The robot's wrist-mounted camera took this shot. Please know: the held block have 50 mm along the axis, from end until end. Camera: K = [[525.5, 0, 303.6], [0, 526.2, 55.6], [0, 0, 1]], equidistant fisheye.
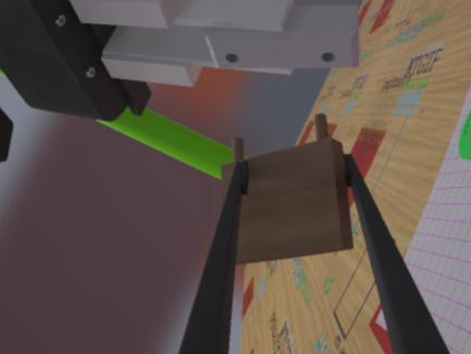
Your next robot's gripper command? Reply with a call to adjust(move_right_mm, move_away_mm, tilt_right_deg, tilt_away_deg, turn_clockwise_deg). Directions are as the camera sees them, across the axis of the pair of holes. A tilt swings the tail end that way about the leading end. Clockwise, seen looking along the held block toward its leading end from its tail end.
adjust(-3.2, -15.0, -11, -13, 24)
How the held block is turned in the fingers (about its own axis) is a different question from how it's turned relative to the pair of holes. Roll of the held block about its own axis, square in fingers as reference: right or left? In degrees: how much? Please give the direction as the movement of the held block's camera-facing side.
left, 31 deg
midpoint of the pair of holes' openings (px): (279, 57)
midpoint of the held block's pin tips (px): (277, 127)
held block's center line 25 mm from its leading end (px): (281, 190)
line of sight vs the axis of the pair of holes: 49 deg
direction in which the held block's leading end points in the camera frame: [-0.08, -0.88, 0.46]
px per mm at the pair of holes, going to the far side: 1.7
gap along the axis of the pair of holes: 22.3 mm
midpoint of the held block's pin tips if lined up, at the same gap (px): (272, 103)
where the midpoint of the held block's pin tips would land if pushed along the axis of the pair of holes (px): (283, 82)
